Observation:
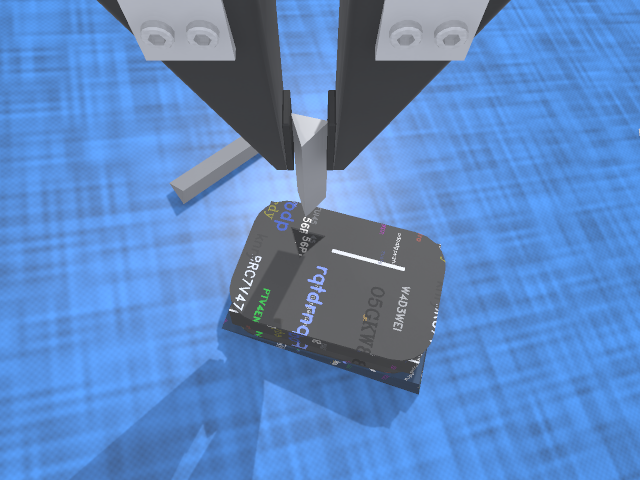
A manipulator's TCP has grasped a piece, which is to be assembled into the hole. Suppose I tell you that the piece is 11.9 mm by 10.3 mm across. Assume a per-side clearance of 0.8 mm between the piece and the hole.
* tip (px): (309, 201)
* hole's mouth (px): (305, 240)
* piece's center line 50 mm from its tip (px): (307, 141)
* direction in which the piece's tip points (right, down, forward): [0.00, 0.30, 0.95]
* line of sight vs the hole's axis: 30°
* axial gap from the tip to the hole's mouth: 24 mm

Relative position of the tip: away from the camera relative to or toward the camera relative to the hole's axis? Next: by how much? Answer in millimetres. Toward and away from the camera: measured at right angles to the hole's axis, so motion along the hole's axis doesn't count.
away, 5 mm

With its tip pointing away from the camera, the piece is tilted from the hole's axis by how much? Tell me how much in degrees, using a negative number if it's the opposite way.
12

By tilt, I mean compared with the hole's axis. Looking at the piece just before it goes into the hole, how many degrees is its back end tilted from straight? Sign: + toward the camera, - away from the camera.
+12°

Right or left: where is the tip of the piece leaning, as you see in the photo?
right

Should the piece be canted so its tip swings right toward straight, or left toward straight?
Left
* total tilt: 12°
